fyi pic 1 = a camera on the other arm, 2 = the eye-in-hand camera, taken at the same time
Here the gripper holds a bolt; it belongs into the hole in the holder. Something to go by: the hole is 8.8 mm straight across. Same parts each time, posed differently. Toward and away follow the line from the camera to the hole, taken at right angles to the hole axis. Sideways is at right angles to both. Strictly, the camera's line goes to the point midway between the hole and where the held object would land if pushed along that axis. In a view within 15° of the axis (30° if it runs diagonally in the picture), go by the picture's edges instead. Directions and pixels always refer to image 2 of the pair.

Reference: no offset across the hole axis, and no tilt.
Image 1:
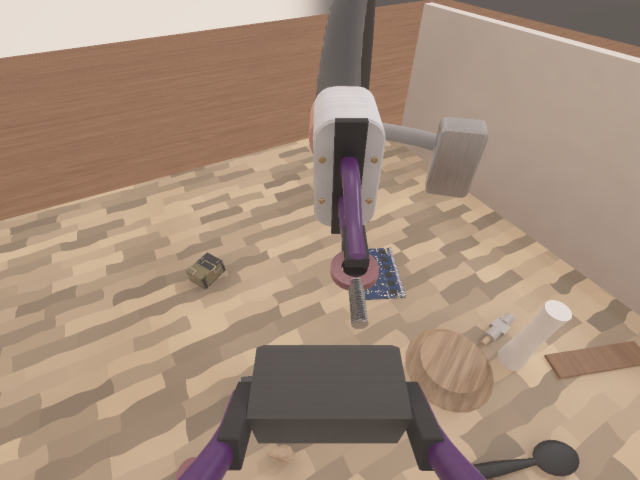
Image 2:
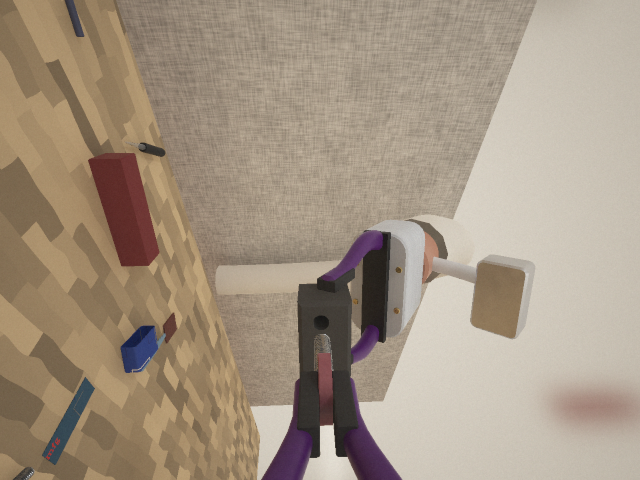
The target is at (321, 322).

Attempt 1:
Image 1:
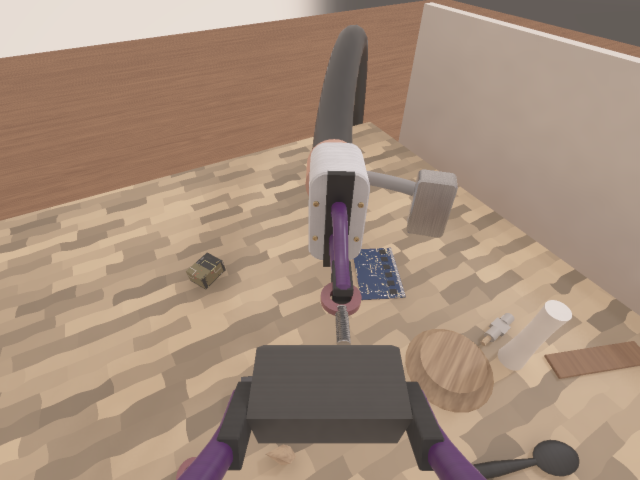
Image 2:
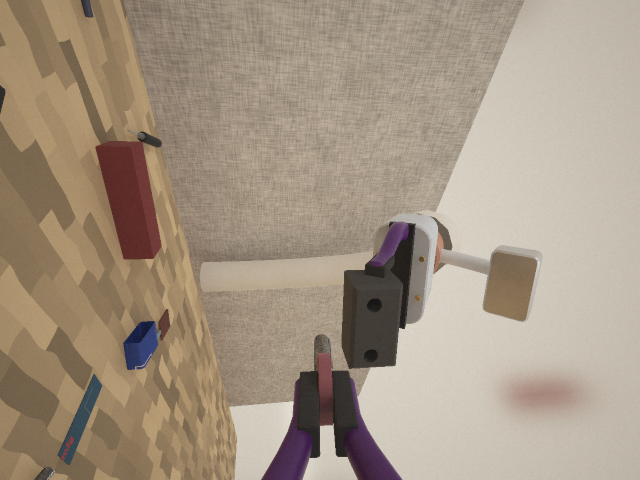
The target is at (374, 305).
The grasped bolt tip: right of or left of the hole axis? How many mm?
32 mm left

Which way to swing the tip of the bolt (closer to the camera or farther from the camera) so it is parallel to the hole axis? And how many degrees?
2° closer

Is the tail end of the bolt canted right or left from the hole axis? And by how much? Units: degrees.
5° left

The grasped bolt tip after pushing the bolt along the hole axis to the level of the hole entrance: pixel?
(316, 316)

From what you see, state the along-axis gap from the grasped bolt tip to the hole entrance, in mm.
25

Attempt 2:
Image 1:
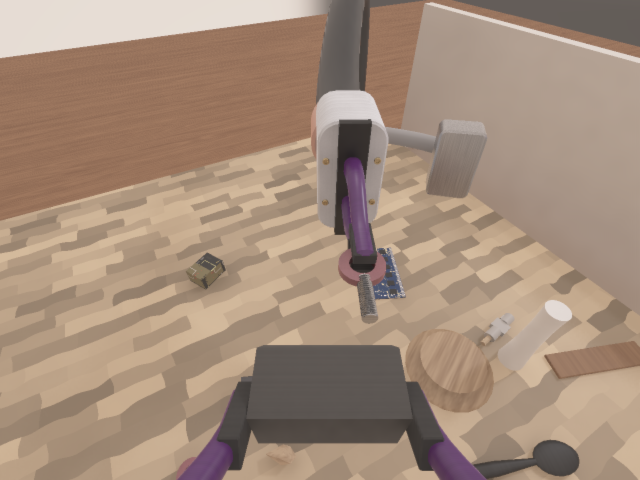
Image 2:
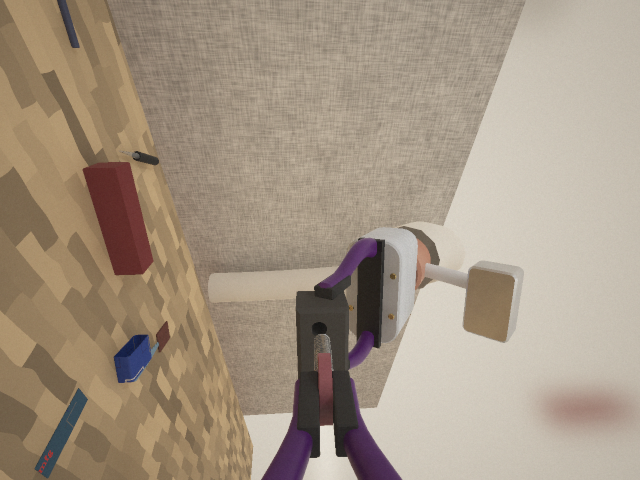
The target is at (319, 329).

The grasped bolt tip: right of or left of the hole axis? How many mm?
1 mm right

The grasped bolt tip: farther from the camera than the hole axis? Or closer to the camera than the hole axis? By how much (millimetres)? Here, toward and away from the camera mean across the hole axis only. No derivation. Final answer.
5 mm closer

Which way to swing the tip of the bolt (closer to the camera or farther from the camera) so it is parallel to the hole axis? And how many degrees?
1° farther

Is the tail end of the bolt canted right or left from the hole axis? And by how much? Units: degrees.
2° left

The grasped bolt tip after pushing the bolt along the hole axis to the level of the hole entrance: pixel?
(319, 321)

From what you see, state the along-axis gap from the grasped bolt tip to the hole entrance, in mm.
20

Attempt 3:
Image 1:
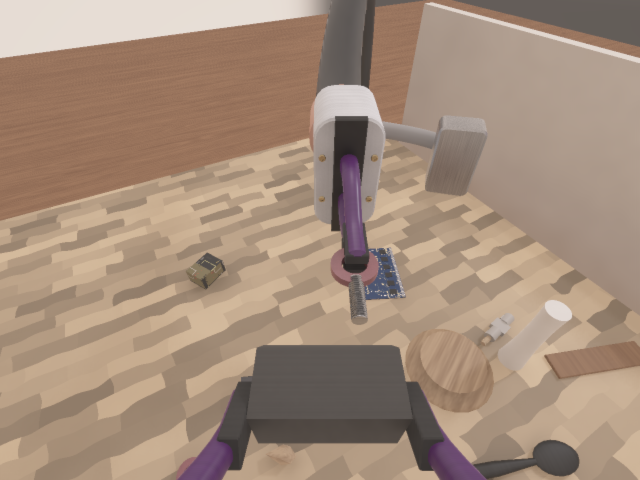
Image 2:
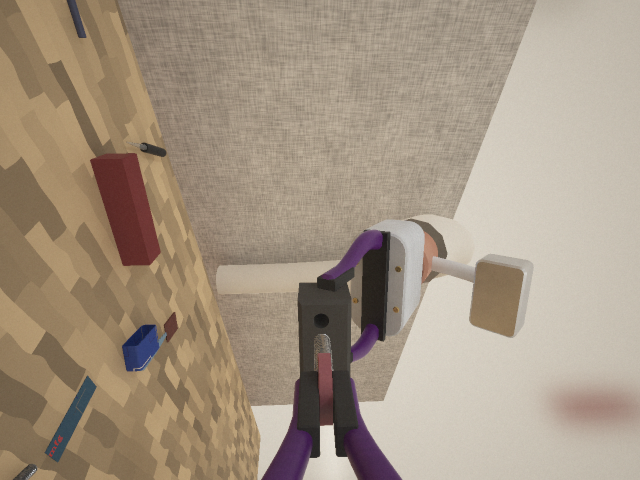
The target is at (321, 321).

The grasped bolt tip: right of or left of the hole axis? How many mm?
0 mm

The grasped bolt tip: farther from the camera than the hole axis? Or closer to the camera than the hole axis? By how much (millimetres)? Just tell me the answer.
0 mm

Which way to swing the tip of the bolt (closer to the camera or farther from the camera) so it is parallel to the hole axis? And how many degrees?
0°

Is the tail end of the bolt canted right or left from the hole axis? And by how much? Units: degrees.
0°

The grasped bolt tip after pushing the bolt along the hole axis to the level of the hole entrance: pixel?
(320, 320)

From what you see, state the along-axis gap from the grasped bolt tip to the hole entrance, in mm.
20
